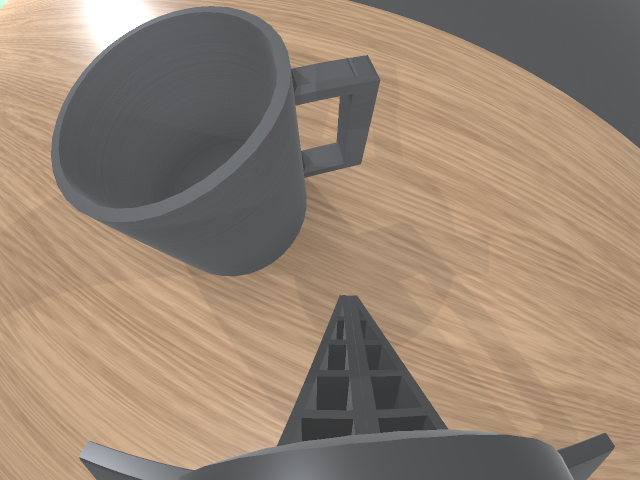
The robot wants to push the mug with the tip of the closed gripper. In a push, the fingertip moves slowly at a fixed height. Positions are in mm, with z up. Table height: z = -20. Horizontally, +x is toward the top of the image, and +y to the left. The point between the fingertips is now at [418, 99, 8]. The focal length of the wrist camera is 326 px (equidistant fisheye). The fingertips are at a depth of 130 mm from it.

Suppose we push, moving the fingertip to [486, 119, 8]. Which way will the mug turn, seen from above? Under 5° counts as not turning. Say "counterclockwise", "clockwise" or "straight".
counterclockwise
